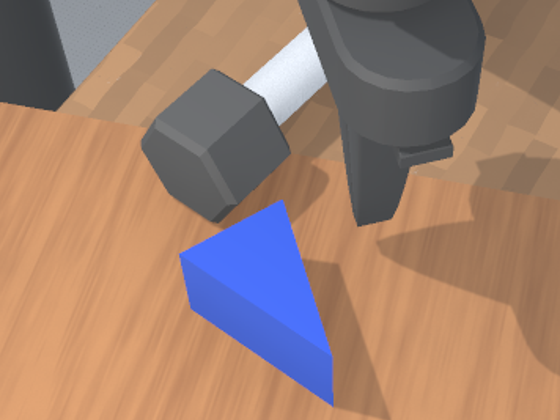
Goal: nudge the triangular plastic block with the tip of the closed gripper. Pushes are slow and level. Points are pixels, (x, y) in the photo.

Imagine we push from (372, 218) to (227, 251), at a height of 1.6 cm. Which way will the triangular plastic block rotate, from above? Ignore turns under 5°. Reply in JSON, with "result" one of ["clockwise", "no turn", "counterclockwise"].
{"result": "counterclockwise"}
